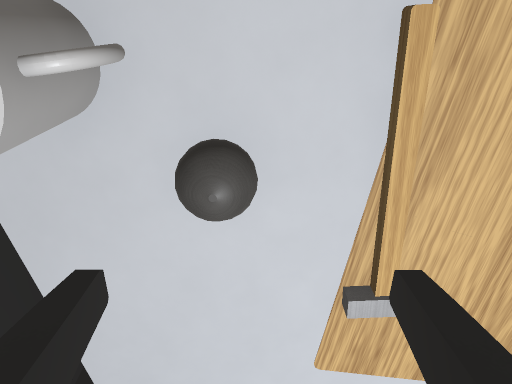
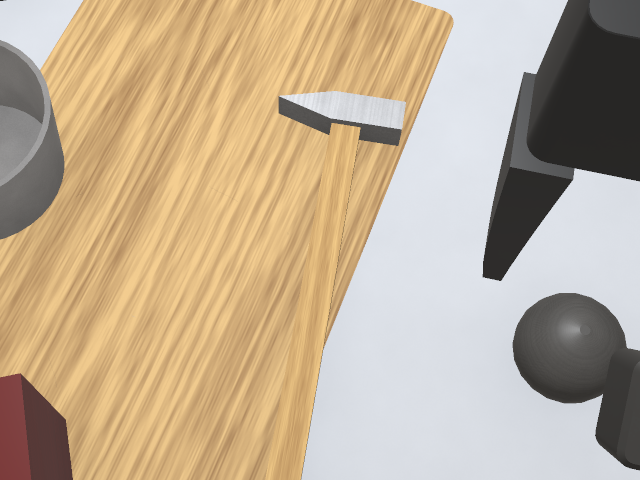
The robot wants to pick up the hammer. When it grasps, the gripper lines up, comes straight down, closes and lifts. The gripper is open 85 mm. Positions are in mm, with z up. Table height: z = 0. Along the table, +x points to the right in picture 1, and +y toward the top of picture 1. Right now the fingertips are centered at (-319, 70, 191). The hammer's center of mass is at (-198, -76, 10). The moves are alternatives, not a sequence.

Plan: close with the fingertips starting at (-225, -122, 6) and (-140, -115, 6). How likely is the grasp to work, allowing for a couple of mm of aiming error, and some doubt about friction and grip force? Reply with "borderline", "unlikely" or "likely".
unlikely

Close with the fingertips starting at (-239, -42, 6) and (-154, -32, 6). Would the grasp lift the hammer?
Yes

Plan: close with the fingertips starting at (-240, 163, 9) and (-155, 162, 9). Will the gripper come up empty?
Yes.
